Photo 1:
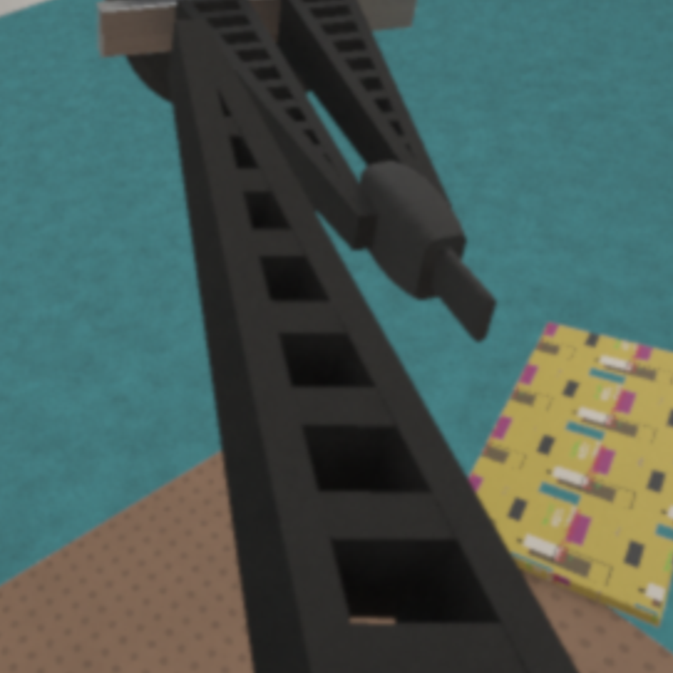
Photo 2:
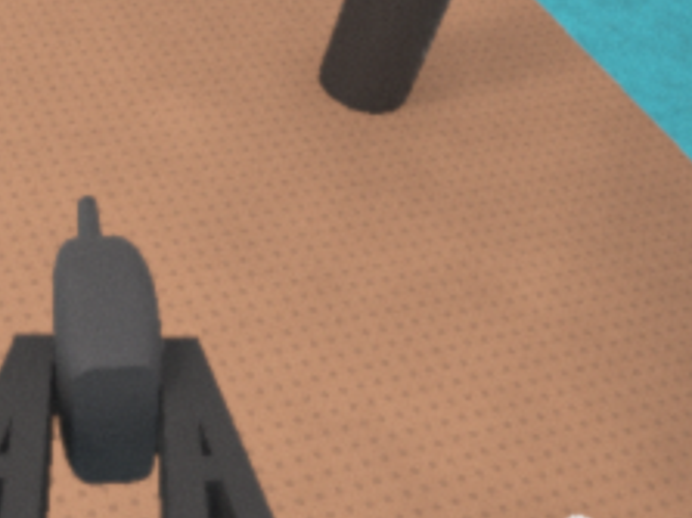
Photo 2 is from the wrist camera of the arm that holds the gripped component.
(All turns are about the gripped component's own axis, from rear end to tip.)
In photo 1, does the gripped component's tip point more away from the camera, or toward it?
Toward

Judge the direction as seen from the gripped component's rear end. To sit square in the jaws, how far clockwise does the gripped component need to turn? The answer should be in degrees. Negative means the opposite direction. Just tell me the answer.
0
